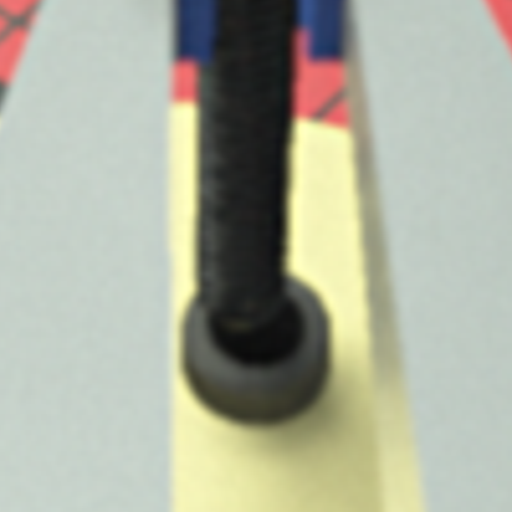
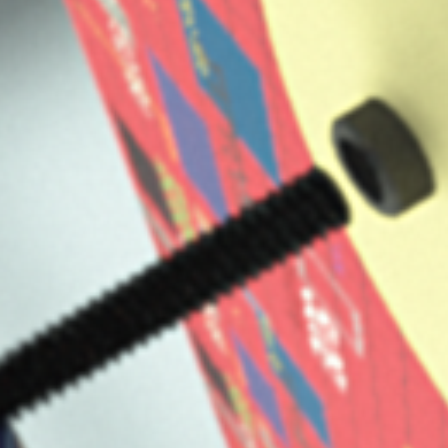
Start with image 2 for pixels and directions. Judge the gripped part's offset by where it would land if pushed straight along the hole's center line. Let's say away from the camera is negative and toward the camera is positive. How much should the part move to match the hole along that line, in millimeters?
+1.3 mm
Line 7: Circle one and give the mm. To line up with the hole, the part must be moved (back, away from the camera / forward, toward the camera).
Forward, toward the camera, 1.3 mm
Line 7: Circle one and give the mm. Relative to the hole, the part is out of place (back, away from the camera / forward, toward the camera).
Back, away from the camera, 1.3 mm
